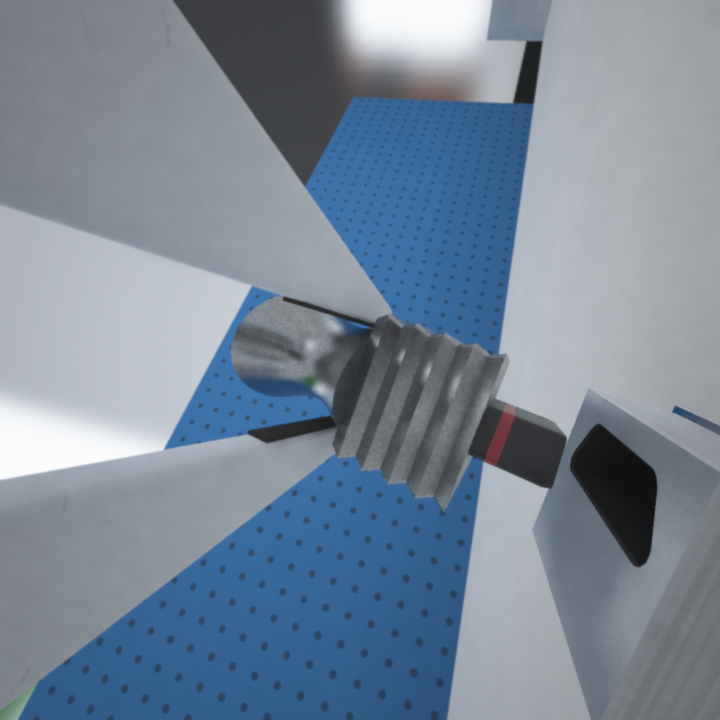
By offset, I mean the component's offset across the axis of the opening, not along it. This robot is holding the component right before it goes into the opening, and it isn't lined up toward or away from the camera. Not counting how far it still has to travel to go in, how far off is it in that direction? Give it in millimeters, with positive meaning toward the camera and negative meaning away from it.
-5.9 mm
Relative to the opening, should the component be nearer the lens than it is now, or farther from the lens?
Nearer
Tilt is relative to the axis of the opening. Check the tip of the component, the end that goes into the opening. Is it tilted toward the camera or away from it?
Toward the camera
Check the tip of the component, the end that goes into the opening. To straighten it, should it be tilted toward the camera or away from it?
Away from it
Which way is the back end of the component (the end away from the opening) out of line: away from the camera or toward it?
Away from the camera
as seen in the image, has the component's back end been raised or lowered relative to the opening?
it's been raised.
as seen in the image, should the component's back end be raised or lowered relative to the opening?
it should be lowered.
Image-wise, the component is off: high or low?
High
